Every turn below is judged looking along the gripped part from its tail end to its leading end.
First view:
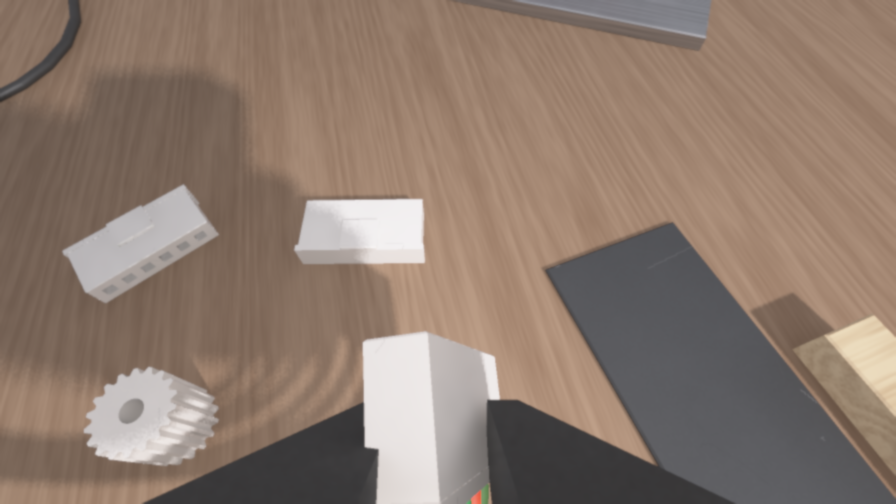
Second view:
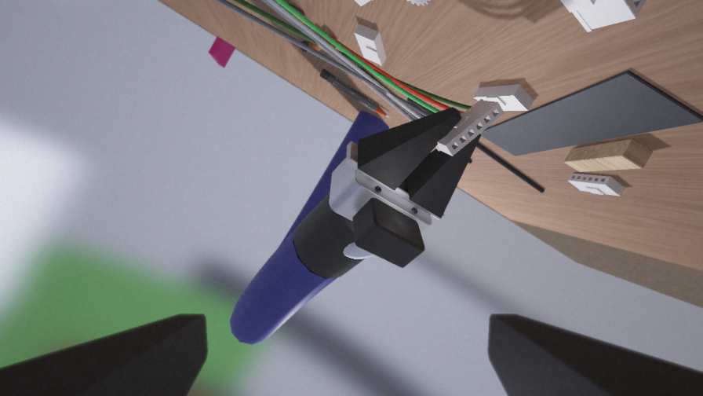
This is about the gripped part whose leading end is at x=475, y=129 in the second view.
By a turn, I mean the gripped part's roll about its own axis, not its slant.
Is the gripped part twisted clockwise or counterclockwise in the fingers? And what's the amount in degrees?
Counterclockwise, 18 degrees
